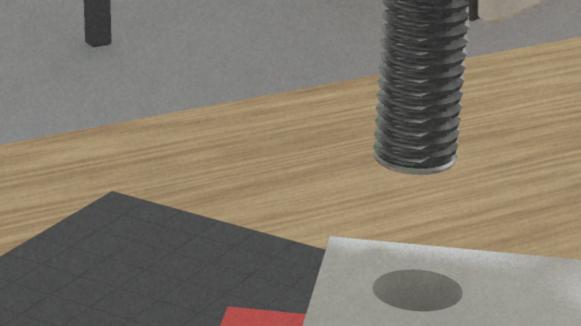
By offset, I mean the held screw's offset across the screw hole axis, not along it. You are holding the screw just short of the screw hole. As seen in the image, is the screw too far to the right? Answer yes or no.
No
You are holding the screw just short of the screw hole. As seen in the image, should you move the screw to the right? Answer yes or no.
Yes
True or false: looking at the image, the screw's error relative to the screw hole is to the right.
False
